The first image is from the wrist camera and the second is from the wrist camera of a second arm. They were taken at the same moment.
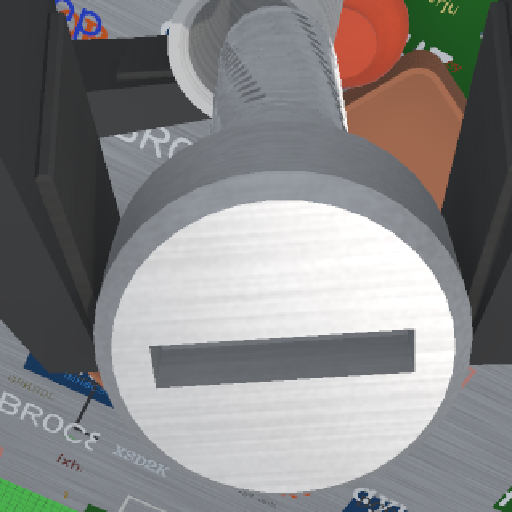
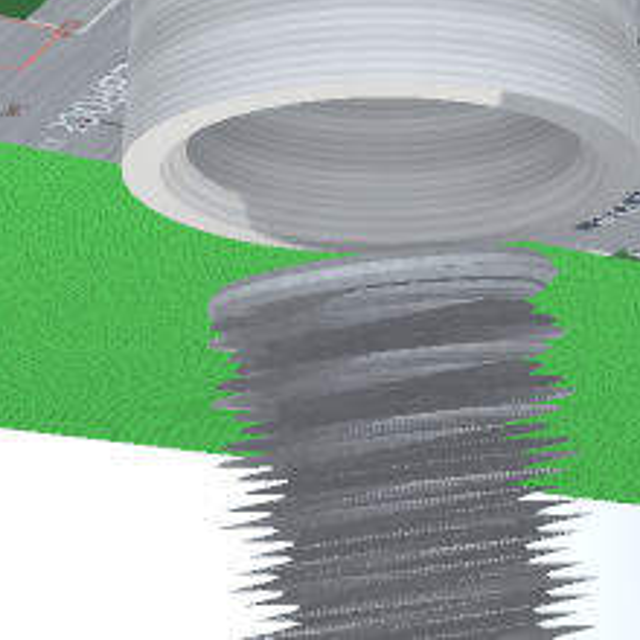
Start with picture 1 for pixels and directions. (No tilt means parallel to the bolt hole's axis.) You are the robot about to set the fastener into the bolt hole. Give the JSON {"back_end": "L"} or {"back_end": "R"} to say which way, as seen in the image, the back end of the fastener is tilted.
{"back_end": "R"}

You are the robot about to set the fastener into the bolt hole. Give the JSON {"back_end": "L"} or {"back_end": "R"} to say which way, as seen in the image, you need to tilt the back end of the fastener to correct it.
{"back_end": "L"}

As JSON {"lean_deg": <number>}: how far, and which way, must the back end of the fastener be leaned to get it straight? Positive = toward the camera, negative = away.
{"lean_deg": -9.2}

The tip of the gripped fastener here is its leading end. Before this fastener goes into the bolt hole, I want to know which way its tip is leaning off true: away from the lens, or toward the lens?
Away from the lens

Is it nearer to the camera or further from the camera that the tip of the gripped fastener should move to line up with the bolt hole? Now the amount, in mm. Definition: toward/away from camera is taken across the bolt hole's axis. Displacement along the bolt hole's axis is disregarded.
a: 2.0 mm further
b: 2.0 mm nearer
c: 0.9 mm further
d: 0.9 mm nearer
a

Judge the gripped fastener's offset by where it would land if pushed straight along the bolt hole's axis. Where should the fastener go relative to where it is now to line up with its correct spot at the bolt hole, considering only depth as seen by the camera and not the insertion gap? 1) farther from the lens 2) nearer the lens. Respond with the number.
1

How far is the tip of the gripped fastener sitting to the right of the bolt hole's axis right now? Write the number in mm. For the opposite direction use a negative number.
5.3
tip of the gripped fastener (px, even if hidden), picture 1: (277, 63)
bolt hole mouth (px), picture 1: (247, 53)
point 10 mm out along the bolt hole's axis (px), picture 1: (238, 80)
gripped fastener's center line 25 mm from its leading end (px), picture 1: (278, 117)
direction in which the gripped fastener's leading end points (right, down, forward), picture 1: [0.01, -0.57, 0.82]
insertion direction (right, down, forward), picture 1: [0.14, -0.66, 0.74]
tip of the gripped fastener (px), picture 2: (380, 276)
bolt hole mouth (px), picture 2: (383, 177)
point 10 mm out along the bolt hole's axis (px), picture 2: (383, 364)
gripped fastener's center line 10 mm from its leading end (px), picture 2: (400, 464)
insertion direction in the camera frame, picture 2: [-0.01, -0.88, 0.47]
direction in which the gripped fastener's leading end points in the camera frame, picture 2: [-0.12, -0.94, 0.33]
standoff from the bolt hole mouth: 3.8 mm
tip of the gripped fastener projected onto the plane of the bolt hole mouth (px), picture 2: (380, 210)
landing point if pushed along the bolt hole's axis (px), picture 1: (280, 54)
